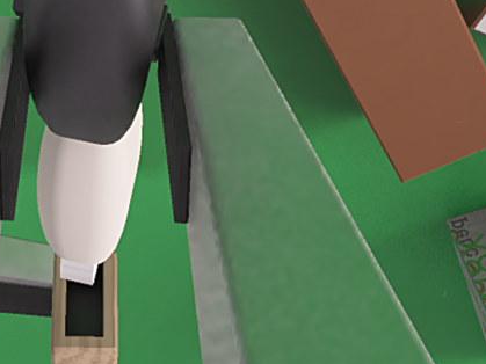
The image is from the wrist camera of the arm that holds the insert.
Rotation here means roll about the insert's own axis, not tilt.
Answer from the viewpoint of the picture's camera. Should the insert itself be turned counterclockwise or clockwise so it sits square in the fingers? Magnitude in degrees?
Counterclockwise, 12°
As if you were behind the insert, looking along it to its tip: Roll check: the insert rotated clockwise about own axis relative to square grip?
Yes
